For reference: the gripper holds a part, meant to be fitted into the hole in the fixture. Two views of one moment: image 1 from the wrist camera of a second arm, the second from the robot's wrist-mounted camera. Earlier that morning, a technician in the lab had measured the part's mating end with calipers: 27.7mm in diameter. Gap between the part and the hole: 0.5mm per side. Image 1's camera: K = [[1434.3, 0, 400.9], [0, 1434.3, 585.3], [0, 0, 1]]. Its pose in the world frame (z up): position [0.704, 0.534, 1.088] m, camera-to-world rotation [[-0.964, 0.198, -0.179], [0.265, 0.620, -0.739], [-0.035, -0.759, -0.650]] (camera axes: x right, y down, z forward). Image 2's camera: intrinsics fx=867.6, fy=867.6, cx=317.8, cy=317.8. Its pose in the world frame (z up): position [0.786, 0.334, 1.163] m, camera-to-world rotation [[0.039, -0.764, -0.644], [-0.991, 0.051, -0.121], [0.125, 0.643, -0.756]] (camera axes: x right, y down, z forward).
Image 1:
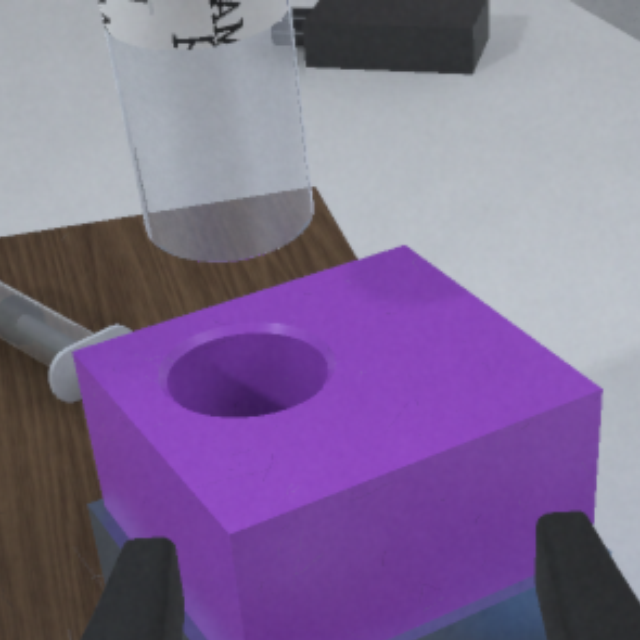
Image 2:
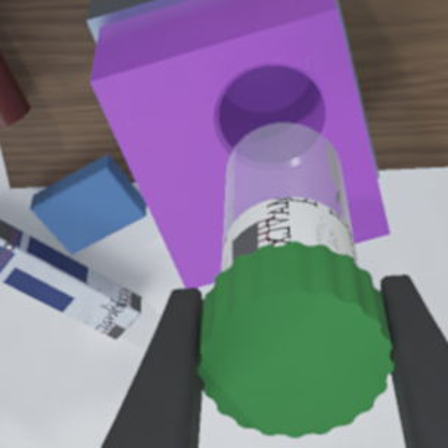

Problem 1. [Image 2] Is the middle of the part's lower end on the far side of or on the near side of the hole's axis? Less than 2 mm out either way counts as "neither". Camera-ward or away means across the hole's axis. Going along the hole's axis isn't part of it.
neither

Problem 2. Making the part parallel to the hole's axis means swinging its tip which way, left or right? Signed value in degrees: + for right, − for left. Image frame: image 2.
-3

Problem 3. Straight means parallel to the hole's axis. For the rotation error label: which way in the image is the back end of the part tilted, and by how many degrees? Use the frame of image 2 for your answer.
Left, 3°

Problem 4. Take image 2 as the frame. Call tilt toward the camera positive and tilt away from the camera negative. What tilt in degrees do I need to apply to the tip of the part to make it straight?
+3°

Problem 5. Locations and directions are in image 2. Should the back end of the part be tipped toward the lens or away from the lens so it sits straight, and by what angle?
Away from the lens, 3°
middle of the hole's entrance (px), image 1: (246, 367)
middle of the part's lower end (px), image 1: (230, 221)
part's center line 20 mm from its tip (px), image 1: (212, 106)
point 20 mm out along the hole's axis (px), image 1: (234, 265)
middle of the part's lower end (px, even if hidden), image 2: (284, 174)
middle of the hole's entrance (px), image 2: (273, 118)
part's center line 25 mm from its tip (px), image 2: (287, 229)
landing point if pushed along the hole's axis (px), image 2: (274, 119)
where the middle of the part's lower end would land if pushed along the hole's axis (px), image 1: (248, 366)

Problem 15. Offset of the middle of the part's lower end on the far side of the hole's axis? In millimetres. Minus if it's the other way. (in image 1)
0.3

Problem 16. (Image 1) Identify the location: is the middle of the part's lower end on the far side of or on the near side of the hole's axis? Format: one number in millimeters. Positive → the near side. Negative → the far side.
-0.3
